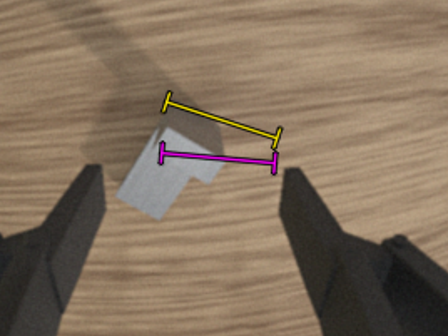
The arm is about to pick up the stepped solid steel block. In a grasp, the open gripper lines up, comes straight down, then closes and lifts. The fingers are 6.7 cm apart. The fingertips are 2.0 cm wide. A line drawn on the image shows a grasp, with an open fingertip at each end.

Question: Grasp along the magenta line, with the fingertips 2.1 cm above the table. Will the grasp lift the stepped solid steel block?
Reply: No.
